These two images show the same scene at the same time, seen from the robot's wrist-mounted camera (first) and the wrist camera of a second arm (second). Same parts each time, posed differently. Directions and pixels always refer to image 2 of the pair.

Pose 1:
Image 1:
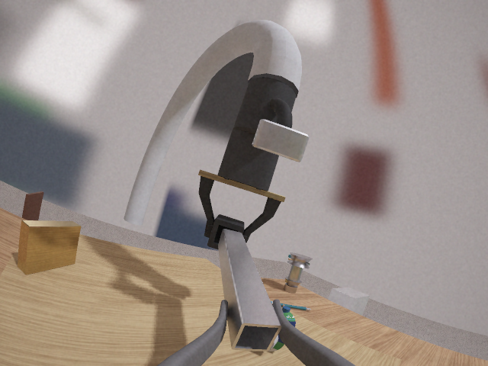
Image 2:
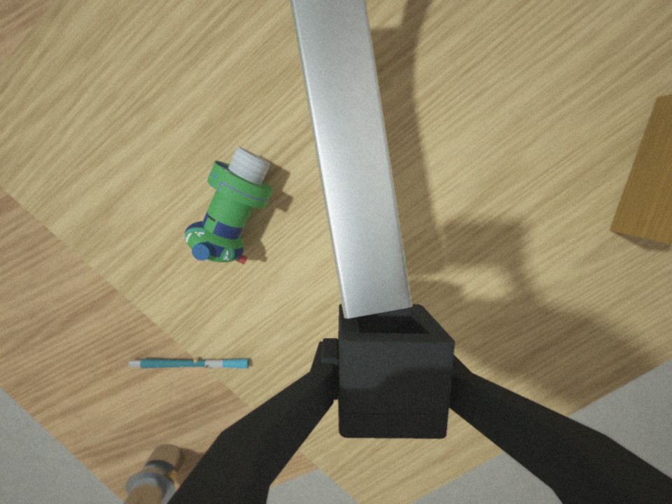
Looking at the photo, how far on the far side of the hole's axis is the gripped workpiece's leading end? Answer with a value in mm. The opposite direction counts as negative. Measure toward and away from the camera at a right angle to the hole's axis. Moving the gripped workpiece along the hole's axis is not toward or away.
-1
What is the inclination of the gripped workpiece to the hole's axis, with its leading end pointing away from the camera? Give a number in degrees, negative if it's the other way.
-3
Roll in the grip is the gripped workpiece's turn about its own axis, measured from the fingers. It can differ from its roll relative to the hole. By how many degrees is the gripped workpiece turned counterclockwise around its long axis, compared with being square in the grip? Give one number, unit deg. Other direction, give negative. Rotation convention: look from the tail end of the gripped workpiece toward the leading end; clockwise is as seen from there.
-17

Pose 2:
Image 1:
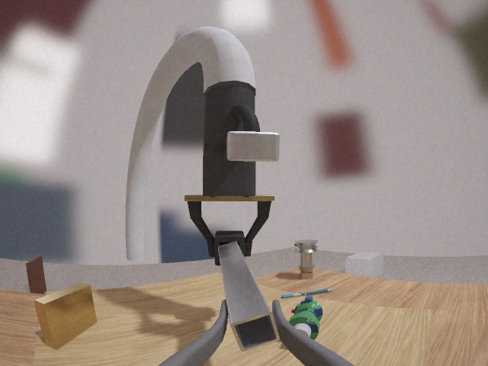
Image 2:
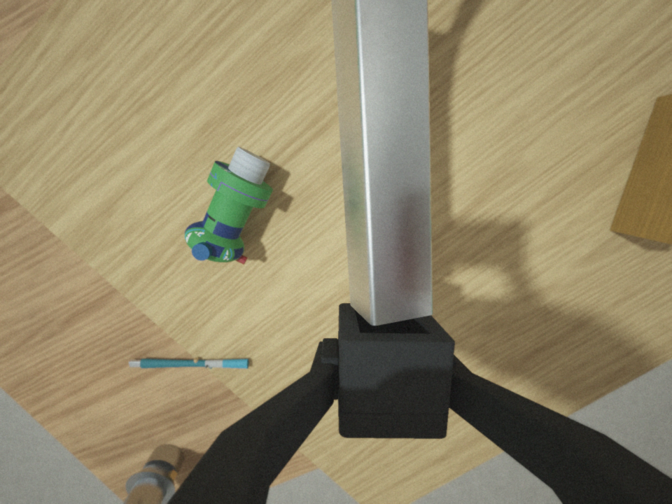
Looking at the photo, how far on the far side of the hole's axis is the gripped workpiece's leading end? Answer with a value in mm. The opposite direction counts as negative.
0
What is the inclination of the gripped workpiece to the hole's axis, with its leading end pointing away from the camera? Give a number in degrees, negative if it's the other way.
+1
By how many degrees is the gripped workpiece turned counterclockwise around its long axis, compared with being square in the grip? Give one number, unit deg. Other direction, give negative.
+15

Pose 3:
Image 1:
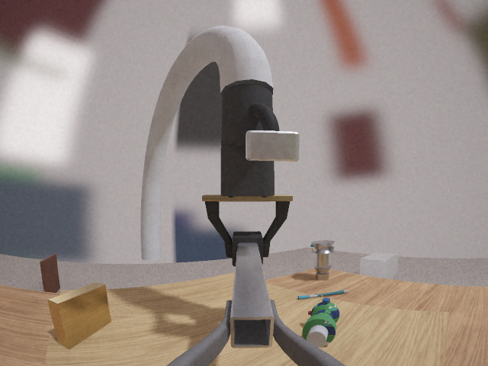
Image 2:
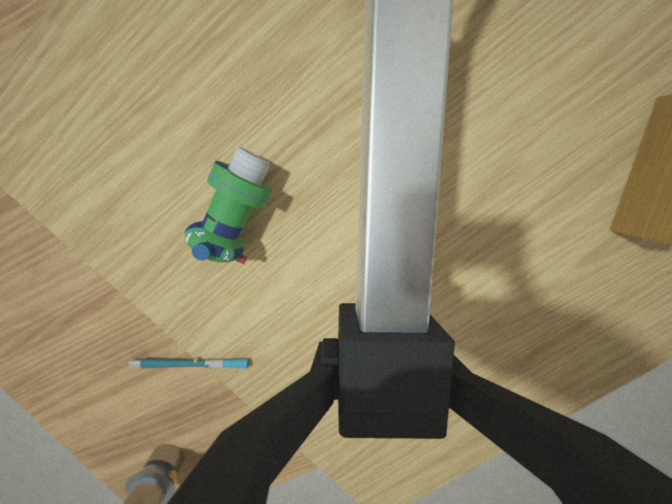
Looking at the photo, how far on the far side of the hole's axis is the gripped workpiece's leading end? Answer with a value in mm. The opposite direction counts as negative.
0
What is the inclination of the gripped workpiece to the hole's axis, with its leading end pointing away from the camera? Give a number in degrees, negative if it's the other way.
0
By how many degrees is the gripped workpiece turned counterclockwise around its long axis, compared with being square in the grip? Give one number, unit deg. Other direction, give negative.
0

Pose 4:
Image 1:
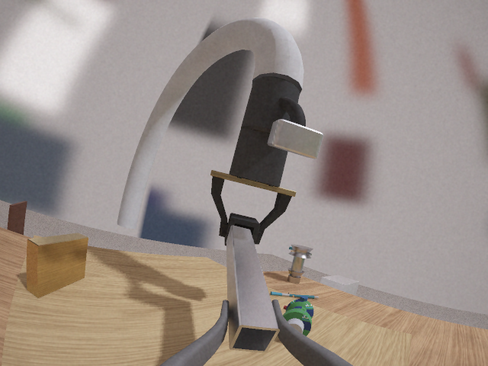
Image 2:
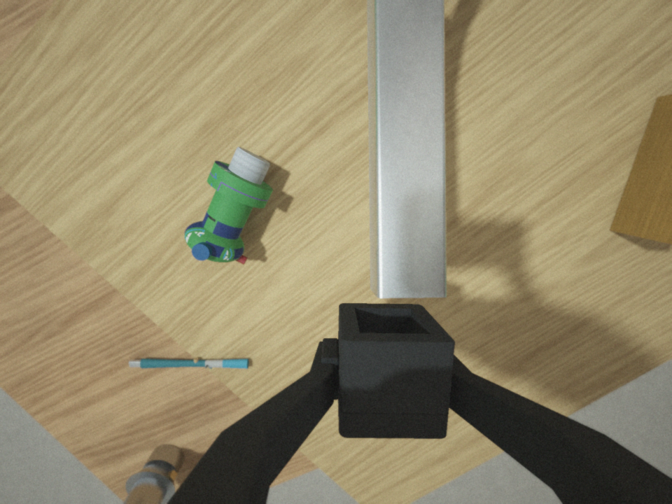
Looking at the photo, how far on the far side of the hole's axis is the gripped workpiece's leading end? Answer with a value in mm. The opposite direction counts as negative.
+1
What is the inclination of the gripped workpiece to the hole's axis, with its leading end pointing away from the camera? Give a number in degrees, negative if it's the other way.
-8
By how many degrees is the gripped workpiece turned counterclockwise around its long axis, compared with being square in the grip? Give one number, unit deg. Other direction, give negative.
-17

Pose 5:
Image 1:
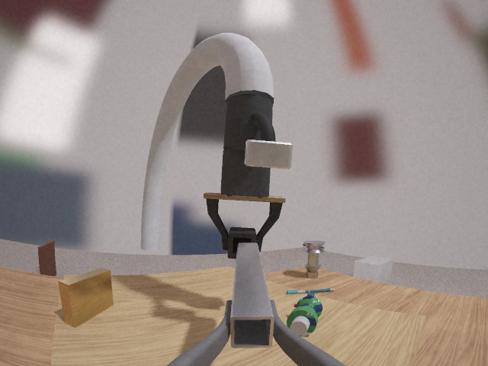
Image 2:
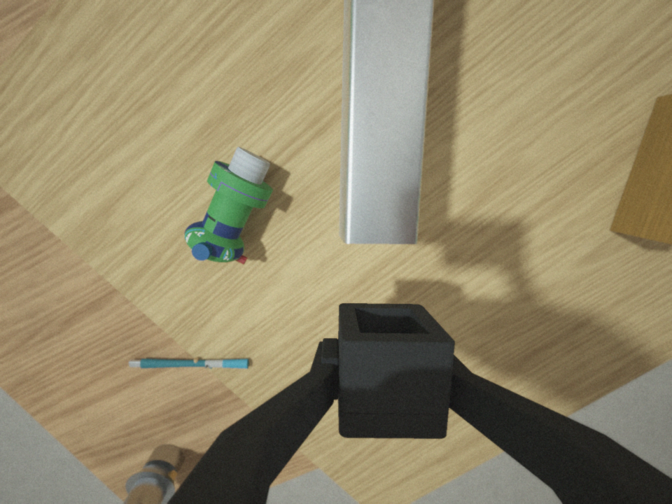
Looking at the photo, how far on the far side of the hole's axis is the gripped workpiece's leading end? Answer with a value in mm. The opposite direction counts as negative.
-3
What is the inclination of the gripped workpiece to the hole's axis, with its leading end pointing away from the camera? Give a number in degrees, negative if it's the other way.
+1
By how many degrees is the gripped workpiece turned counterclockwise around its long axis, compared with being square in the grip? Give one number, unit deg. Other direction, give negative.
0

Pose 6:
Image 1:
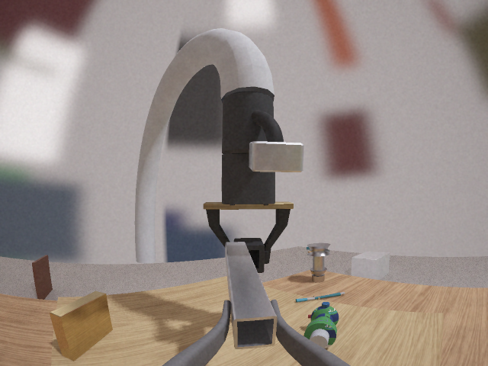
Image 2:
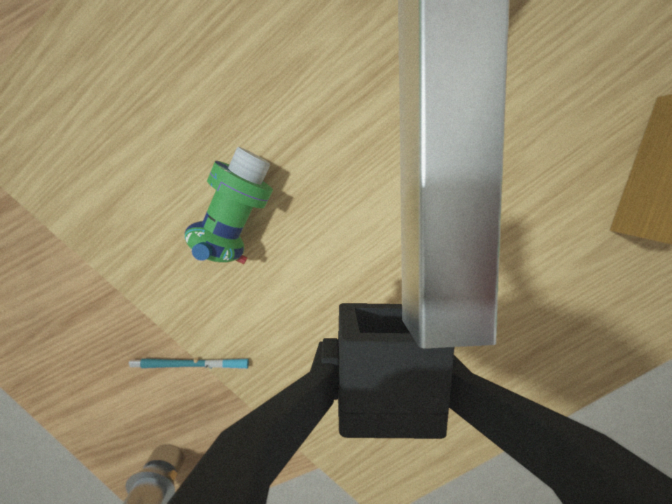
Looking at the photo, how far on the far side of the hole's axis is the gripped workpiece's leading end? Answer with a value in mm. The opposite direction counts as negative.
-5
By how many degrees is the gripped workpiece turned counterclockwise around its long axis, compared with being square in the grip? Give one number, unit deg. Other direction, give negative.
0
